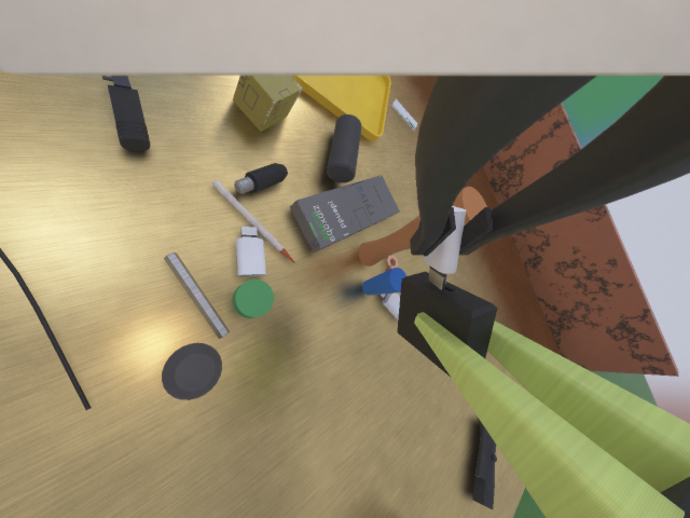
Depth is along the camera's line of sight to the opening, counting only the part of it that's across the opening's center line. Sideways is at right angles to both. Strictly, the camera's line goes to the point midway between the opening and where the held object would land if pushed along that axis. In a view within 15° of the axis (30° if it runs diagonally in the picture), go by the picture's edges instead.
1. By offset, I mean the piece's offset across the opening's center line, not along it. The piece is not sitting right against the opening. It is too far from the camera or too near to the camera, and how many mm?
Too near to the camera, by 4 mm.
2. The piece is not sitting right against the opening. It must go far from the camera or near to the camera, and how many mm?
Far from the camera, by 4 mm.
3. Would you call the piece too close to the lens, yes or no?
Yes
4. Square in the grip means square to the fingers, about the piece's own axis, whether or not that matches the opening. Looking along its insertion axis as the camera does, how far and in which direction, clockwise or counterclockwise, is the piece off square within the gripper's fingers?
It's 15° counterclockwise off square in the fingers.
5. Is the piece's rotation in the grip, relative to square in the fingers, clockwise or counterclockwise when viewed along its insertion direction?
Counterclockwise
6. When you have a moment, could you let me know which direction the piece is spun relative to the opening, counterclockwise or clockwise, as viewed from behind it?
Clockwise
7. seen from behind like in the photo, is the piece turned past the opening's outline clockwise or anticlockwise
clockwise
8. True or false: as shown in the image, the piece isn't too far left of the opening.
False
